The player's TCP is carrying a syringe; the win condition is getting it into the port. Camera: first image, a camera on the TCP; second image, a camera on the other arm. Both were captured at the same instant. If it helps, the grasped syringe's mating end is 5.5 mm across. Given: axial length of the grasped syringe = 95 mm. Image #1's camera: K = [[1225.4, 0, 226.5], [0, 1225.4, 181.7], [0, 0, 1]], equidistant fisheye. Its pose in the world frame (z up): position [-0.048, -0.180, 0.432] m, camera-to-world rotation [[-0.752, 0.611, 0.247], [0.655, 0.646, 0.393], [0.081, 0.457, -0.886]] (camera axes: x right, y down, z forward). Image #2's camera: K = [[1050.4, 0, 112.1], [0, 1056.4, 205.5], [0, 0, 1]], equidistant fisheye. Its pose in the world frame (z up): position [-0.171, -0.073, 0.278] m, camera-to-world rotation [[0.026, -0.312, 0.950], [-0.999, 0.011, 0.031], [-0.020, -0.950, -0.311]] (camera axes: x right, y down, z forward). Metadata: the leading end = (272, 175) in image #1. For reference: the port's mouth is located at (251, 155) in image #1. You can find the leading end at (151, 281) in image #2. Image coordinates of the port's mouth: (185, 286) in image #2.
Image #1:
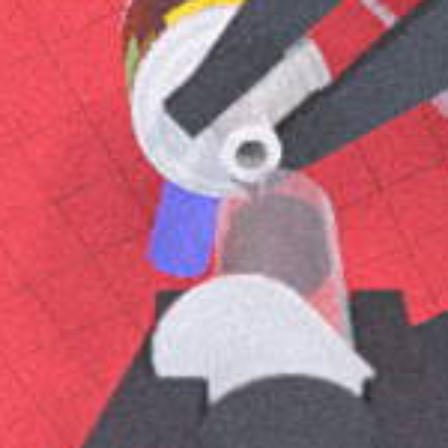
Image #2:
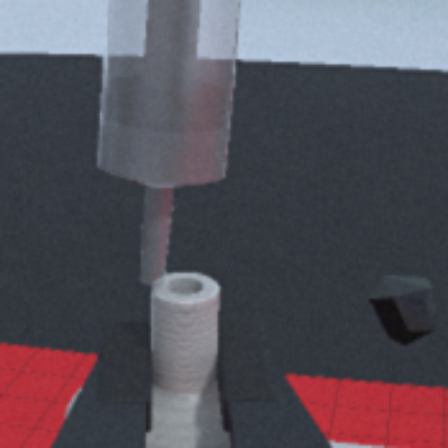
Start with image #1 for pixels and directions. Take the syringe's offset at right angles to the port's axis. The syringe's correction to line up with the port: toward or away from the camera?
Toward
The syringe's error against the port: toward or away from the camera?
Away
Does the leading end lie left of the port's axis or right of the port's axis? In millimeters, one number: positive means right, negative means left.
2.5
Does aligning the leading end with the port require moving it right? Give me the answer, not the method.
No
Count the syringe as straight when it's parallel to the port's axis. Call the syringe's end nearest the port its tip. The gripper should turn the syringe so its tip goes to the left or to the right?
So the tip goes to the left.
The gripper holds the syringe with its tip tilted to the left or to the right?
The tip is tilted to the right.
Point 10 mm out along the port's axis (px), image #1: (258, 174)
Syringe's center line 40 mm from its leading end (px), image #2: (169, 62)
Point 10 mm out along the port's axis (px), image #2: (185, 235)
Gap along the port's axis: 1.2 mm
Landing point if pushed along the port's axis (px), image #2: (151, 287)
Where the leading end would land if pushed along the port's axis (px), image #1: (271, 173)
